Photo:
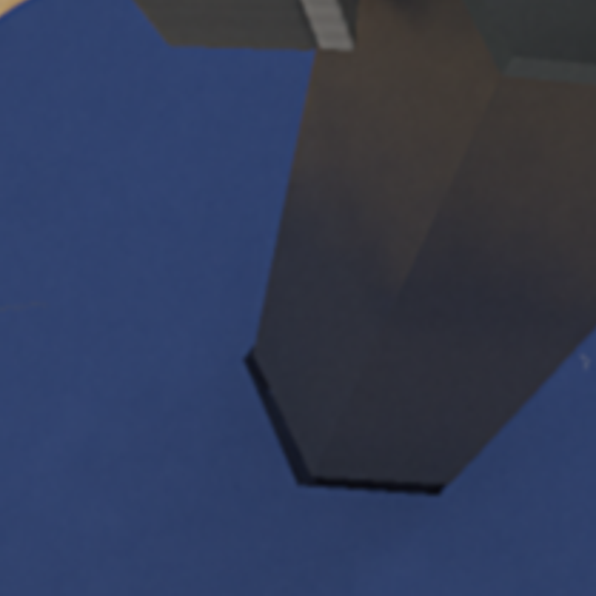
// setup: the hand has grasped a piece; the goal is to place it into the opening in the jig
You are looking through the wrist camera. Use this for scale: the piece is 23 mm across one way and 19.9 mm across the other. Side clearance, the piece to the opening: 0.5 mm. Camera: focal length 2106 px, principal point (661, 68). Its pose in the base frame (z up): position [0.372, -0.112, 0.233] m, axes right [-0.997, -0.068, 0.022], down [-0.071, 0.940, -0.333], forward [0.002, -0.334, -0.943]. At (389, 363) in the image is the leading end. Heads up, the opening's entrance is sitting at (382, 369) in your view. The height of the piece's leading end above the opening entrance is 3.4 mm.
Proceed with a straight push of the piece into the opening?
No. Swing the piece's top 11 degrees to the left, pivoting on its leading end. Roll it 2 degrees clockwise, as seen from its top. Move the piece 1.0 mm to the left. Then slide it straight in.

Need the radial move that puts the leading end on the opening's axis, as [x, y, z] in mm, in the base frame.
[1.0, -0.1, 0.0]

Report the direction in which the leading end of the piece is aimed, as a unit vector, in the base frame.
[0.20, 0.01, -0.98]

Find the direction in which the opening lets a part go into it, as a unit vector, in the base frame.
[0.00, 0.00, -1.00]

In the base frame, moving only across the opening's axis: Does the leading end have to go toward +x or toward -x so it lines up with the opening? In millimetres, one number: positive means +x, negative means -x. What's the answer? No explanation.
1.0

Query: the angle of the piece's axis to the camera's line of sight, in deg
12

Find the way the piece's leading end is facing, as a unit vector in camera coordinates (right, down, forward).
[-0.22, 0.32, 0.92]

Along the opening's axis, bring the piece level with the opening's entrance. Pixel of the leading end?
(393, 371)

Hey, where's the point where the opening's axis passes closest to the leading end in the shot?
(378, 361)
